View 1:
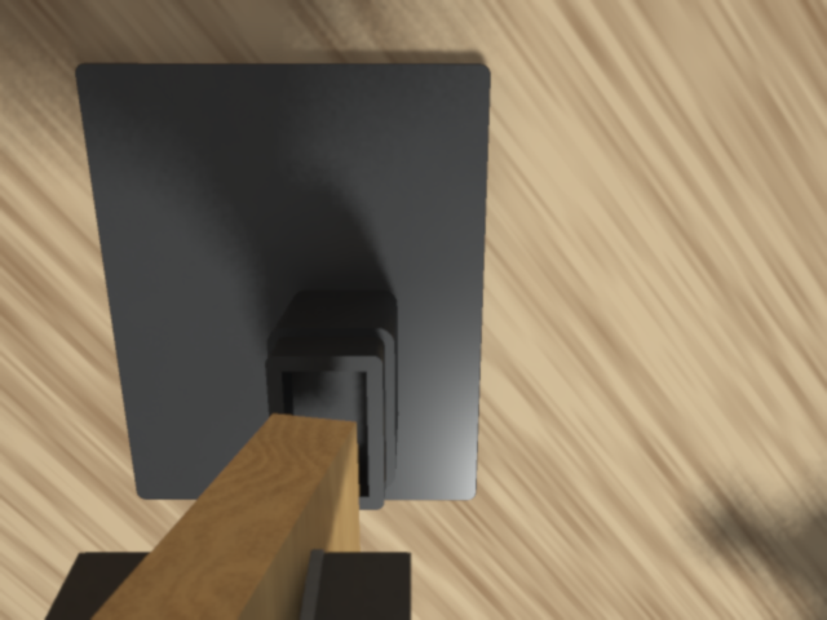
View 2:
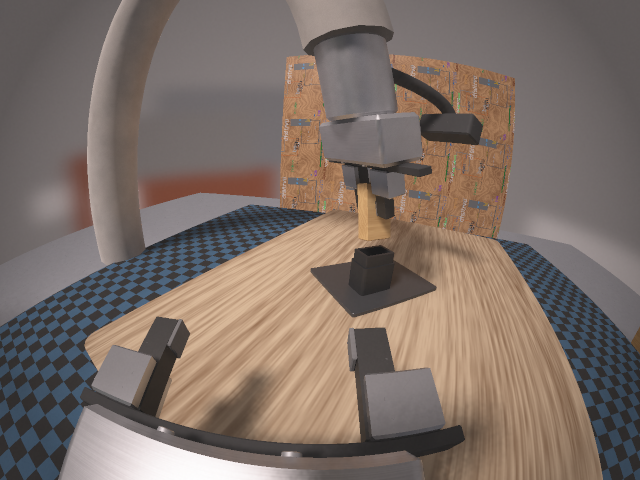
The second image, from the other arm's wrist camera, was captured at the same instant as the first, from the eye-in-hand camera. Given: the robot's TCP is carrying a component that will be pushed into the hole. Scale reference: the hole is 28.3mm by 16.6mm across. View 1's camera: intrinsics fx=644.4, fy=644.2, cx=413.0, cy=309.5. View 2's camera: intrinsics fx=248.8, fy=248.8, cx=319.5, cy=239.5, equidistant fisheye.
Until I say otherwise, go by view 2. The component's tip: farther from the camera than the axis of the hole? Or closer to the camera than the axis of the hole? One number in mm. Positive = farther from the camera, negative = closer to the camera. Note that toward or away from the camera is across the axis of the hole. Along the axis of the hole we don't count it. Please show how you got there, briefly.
View 2: tip at [374, 238], hole at [374, 250]
View 1: tip at [319, 482], hole at [326, 436]
Let g be the gap along the axis, d the offset away from view 2's camera, and s the offset to the right in view 2
s ≈ -1.7 mm
In view 2 it looks 11.5 mm out along the axis: 0.93 g + 0.36 d = 11.5
In view 1 it looks 0.8 mm across the axis (right is positive): -0.91 d + 0.41 s = 0.8
Solving: g = 13.0 mm, d = -1.6 mm
Final answer: -1.6

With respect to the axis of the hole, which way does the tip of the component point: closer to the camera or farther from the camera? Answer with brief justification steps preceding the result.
If it were straight, the component would be seen about 71° from end-on
It's seen about 80° from end-on
Its back end leans 80 - 71 = 9° farther from the camera, so its tip points closer to the camera
Final answer: closer

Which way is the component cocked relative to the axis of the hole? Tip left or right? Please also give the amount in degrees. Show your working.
Tip at [374, 238]
30 mm back along its center line: [374, 207]
If it were straight, that would be at [378, 208]
The difference has a component of 4.3 px left
At about 1.06 px/mm, that's 4.3 / 1.06 = 4.1 mm
Its back end leans asin(4.1 / 30) = 8° that way, so its tip points right
Final answer: 8° right
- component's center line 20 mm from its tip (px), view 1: [275, 553]
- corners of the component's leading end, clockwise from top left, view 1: [279, 416], [353, 423], [357, 545], [288, 535]
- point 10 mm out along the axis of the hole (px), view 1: [319, 462]
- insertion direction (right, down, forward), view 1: [0.00, -0.30, 0.95]
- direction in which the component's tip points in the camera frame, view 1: [0.20, -0.30, 0.93]
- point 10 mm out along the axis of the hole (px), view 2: [376, 241]
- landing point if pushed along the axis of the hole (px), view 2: [373, 251]
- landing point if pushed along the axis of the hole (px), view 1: [328, 446]

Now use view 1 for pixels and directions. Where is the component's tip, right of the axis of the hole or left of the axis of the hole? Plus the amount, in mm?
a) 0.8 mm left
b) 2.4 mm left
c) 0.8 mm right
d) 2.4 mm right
c

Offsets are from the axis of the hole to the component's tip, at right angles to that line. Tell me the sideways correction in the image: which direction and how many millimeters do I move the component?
Left, 0.8 mm
